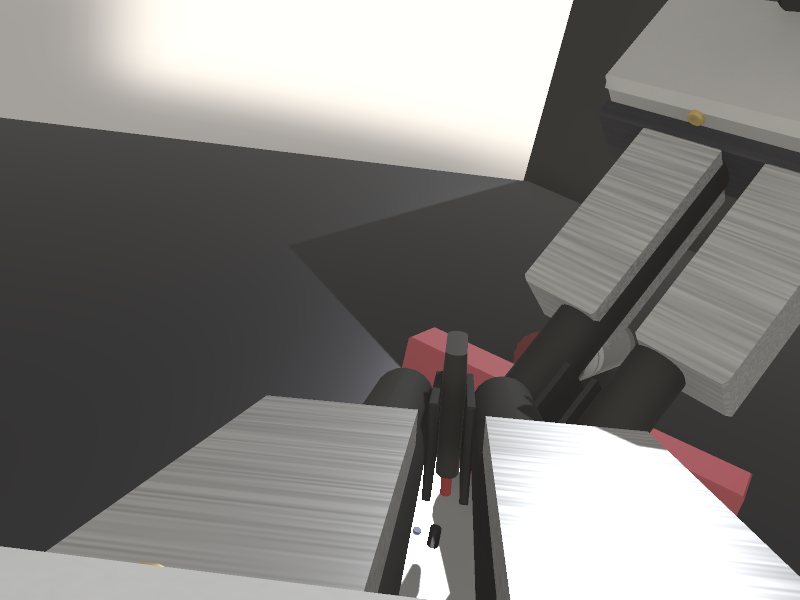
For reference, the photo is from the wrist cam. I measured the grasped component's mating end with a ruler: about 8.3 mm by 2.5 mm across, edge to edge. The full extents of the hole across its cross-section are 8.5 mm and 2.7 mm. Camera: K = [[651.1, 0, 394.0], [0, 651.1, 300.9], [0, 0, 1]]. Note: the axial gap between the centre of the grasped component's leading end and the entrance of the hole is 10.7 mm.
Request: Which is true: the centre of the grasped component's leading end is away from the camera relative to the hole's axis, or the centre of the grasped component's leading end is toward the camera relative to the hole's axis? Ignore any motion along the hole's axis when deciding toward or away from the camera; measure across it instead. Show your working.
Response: Leading end at (445, 486), hole at (434, 536)
Gap along the axis ≈ 10.7 mm
Pushed straight in, it lands at (435, 522)
Its miss has a component of 13.1 px away from the camera
Scale that way ≈ 2.76 px/mm
Offset = 13.1 / 2.76 = 4.7 mm
=> Away
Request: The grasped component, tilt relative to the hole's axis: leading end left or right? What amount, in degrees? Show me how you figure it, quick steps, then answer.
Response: Leading end at (445, 486)
30 mm back along its center line: (455, 370)
If it were straight, that would be at (477, 374)
The difference has a component of 22.6 px left
At about 4.63 px/mm, that's 22.6 / 4.63 = 4.9 mm
Its rear end leans asin(4.9 / 30) = 9° that way, so its leading end points right
=> 9° right
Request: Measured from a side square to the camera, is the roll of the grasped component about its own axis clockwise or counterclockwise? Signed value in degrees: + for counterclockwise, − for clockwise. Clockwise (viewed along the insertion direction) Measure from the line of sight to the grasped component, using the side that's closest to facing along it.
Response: 0
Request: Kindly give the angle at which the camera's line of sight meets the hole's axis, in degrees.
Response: 51
